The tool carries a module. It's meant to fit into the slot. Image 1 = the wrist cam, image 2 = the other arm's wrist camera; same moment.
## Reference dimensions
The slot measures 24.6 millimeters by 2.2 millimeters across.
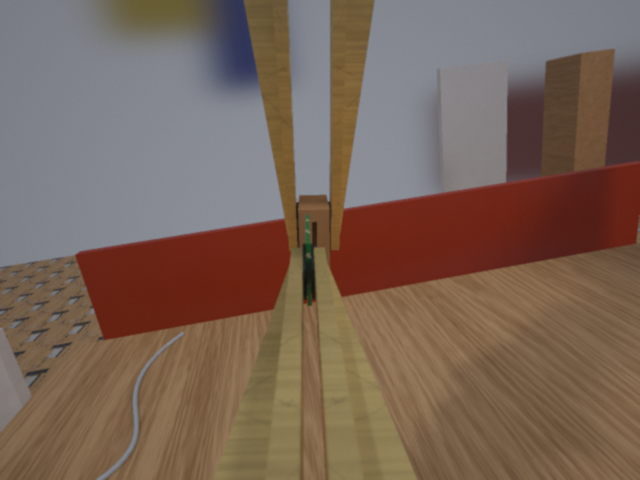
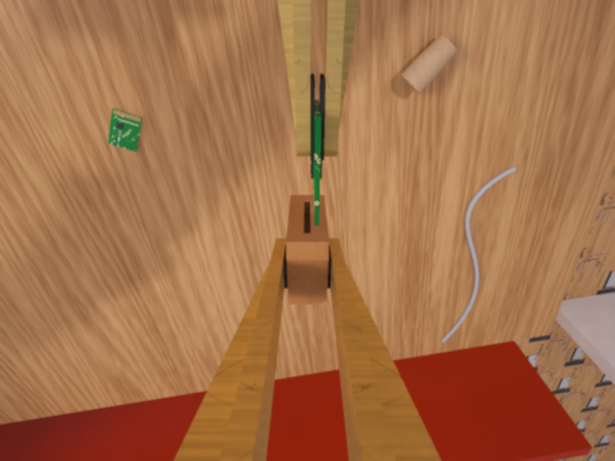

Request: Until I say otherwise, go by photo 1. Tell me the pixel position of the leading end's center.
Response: [307, 241]
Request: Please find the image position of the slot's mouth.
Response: [314, 248]
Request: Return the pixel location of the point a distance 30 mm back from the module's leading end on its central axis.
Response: [308, 272]
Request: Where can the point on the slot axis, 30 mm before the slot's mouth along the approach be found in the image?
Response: [316, 279]
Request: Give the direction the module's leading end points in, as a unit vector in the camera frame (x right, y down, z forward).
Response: [-0.04, -0.36, 0.93]
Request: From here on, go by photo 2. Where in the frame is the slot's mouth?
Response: [307, 215]
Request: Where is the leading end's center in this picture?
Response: [316, 208]
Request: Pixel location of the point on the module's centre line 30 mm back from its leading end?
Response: [317, 116]
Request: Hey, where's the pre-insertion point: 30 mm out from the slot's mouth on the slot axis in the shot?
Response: [307, 130]
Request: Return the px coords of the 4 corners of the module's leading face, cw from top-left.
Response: [313, 193], [317, 193], [319, 225], [314, 225]
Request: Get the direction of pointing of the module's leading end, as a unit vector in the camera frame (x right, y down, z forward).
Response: [0.00, 0.87, 0.49]
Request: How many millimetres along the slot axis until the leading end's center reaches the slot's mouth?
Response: 5.5 mm
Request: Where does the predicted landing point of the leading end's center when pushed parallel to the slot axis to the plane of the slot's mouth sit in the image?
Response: [315, 223]
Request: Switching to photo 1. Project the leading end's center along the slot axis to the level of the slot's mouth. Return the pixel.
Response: [307, 237]
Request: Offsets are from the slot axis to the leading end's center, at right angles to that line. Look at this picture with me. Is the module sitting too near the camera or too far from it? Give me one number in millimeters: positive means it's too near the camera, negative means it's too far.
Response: +5.6 mm
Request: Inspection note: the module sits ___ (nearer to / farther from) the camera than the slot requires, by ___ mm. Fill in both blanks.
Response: Nearer to, 5.6 mm
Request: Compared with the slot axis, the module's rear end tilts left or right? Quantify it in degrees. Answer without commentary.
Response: Right, 0.1°
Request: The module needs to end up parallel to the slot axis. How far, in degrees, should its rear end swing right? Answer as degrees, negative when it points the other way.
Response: -0.1
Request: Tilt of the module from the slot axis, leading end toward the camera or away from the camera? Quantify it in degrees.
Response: Away, 0.3°
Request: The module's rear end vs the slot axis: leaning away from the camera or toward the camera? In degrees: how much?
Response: Toward, 0.3°
